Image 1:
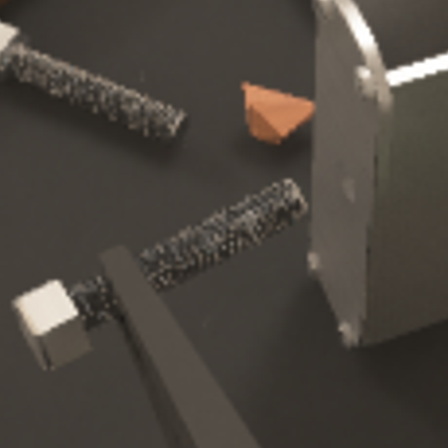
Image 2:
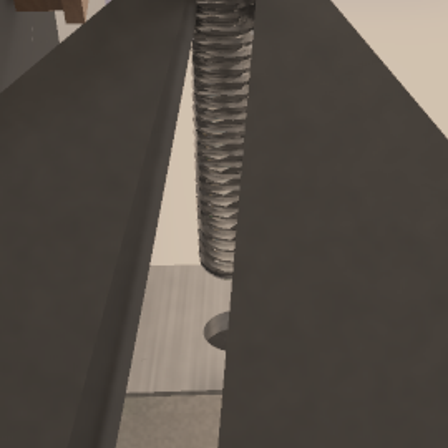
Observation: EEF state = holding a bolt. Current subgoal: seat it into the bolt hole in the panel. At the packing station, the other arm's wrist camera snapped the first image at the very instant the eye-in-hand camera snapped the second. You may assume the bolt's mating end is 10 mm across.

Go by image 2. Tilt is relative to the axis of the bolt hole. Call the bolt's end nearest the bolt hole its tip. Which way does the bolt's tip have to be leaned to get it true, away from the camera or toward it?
Toward
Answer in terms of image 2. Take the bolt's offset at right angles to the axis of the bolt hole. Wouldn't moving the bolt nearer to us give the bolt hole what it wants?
No
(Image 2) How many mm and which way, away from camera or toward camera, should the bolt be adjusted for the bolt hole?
0.7 mm away from the camera.
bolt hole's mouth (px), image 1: (345, 177)
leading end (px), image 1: (296, 197)
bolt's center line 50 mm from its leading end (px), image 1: (88, 305)
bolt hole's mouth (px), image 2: (240, 330)
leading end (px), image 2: (234, 258)
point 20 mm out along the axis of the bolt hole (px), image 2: (237, 201)
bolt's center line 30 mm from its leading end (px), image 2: (230, 70)
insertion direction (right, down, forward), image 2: [0.01, 0.97, 0.25]
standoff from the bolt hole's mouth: 11.7 mm
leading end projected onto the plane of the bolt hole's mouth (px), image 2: (236, 333)
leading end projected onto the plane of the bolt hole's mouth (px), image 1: (346, 181)
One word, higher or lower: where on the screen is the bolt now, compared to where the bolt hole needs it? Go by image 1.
lower
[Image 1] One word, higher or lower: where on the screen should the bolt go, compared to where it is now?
higher
